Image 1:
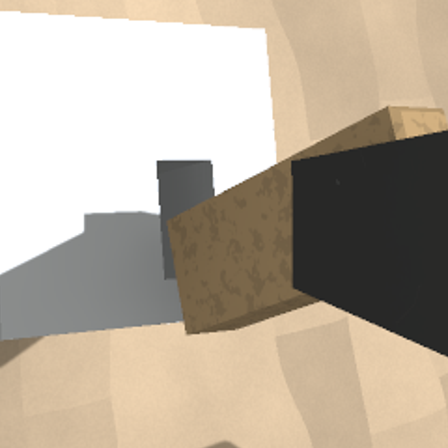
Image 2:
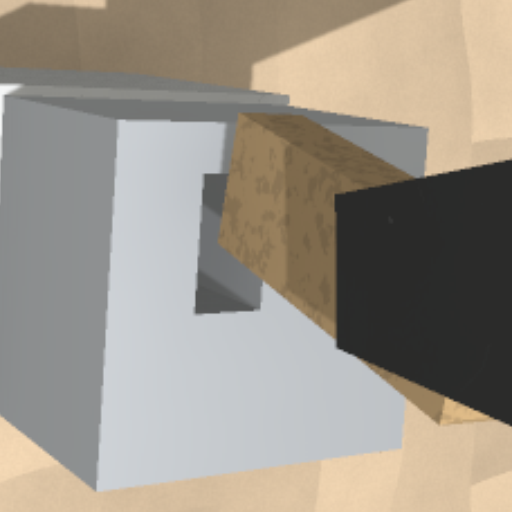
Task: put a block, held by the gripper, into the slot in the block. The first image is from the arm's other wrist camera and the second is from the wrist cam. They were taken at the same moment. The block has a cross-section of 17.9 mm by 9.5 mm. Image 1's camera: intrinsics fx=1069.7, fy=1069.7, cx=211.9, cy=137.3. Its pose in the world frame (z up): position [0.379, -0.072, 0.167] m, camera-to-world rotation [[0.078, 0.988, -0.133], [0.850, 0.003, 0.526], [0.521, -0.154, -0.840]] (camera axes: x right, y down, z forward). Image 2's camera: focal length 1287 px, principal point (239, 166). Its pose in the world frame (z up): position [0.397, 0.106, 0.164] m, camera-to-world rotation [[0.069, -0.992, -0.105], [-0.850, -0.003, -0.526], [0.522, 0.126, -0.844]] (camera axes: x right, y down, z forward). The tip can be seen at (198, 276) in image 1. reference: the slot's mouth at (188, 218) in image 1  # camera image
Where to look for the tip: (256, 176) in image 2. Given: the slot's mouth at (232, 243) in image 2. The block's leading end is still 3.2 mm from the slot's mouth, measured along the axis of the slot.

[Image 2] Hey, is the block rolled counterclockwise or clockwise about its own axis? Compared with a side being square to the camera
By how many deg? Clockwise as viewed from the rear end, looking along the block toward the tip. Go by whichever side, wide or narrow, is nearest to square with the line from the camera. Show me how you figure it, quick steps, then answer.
Across its tip, its midline runs from (246, 234) to (266, 118)
Square to the camera, that would run from (222, 227) to (290, 126)
So it's rolled about 29° counterclockwise
Final answer: Counterclockwise, 29 degrees

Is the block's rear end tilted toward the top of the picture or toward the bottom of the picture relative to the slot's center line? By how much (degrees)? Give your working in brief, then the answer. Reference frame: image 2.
Tip at (256, 176)
10 mm back along its center line: (292, 201)
If it were straight, that would be at (298, 187)
The difference has a component of 15.1 px toward the bottom of the picture
At about 7.95 px/mm, that's 15.1 / 7.95 = 1.9 mm
Its rear end leans asin(1.9 / 10) = 11° that way, so its tip points toward the top of the picture
Final answer: Down, 11 degrees
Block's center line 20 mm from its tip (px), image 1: (274, 244)
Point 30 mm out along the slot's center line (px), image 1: (298, 198)
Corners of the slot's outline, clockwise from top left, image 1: (155, 160), (211, 159), (221, 275), (164, 279)
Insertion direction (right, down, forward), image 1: [-0.52, 0.15, 0.84]
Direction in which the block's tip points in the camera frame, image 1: [-0.55, 0.33, 0.77]
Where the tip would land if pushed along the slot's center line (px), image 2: (243, 173)
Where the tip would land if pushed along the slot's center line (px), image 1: (187, 277)
